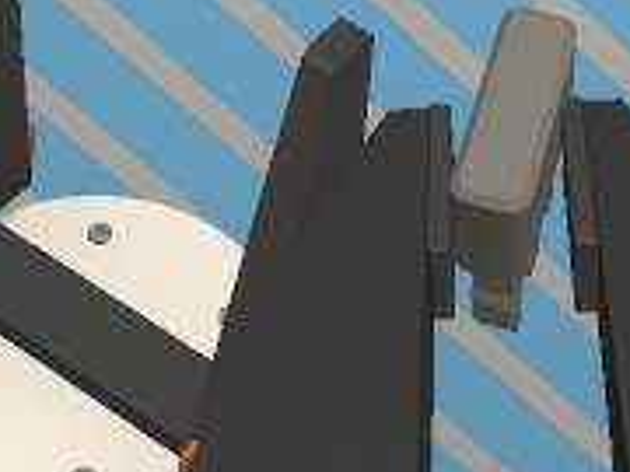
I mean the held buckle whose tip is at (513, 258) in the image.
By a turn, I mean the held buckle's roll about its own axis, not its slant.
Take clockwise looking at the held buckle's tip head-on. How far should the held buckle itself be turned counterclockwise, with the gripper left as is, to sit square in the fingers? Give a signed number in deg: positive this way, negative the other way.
-17

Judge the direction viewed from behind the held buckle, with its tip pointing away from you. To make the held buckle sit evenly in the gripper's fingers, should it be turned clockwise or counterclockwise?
Counterclockwise

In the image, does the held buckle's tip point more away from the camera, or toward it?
Away

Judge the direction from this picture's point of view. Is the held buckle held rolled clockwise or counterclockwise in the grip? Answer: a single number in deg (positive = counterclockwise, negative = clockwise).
-17
